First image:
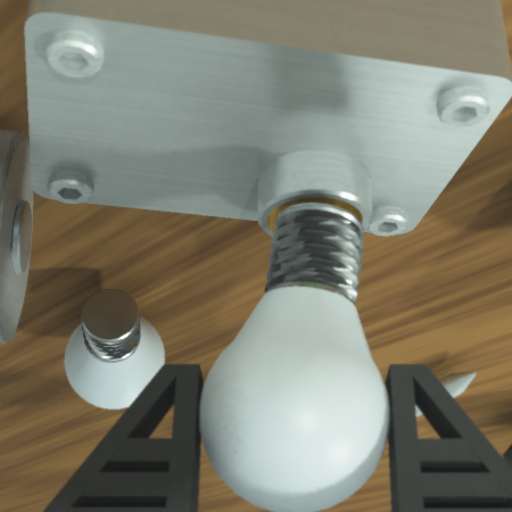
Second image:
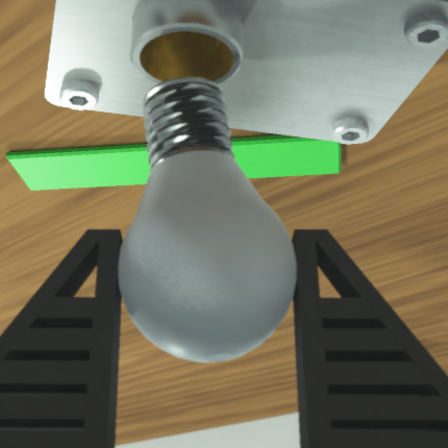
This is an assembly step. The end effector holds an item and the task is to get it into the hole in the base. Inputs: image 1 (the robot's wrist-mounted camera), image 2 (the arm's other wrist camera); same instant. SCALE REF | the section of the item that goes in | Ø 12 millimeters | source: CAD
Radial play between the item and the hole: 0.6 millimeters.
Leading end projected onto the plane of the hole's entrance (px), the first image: (319, 203)
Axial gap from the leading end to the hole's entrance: 3 mm
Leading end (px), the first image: (320, 224)
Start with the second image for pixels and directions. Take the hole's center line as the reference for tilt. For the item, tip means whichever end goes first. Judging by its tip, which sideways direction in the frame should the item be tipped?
Right
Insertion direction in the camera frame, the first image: [-0.01, -0.88, 0.48]
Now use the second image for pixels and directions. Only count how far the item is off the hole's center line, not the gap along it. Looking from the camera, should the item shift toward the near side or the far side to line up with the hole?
Near side
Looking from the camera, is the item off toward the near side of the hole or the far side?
Far side
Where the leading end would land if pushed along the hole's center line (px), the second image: (183, 79)
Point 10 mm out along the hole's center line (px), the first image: (316, 287)
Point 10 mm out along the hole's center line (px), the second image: (184, 121)
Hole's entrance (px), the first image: (315, 221)
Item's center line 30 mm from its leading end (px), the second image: (211, 301)
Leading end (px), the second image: (183, 97)
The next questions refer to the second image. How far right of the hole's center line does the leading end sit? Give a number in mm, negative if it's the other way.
0
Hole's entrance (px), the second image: (186, 59)
